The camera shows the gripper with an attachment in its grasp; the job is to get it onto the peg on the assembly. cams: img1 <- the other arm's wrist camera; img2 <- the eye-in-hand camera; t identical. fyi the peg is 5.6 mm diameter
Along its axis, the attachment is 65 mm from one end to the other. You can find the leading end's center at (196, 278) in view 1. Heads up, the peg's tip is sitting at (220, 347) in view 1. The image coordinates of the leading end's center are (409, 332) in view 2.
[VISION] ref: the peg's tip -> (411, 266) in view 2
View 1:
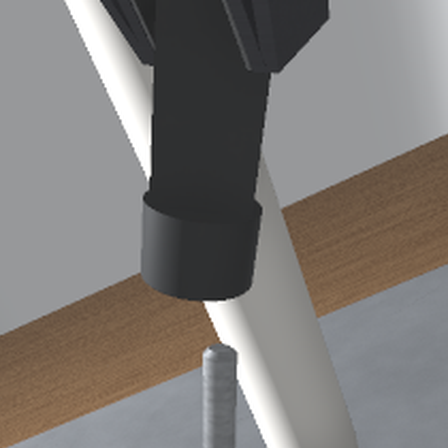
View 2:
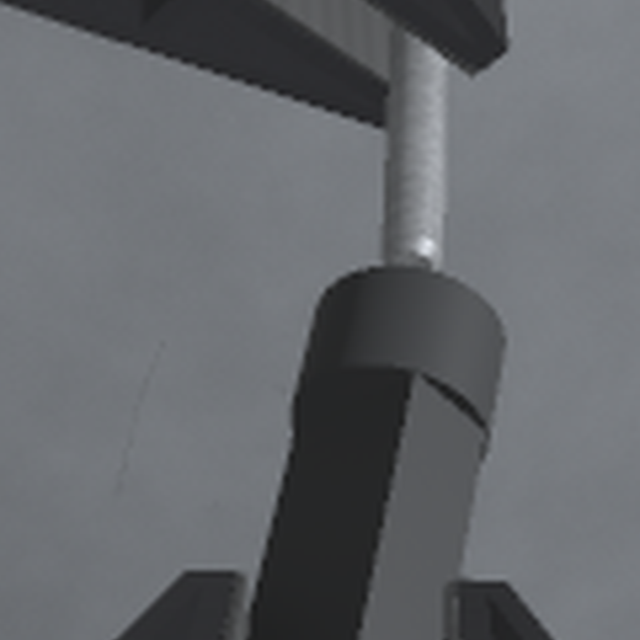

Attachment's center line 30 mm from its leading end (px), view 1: (217, 30)
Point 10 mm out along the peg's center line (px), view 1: (220, 285)
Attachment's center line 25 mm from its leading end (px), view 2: (356, 578)
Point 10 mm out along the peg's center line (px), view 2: (409, 352)
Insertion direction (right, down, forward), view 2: [0.05, -0.87, 0.49]
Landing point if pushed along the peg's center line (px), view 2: (412, 226)
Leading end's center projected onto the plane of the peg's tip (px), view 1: (197, 356)

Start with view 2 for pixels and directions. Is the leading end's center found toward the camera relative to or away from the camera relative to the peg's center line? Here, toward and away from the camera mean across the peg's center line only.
Toward

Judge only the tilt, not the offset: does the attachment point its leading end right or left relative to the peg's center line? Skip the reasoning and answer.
Right

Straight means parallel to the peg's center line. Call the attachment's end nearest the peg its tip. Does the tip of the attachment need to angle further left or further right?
Further left
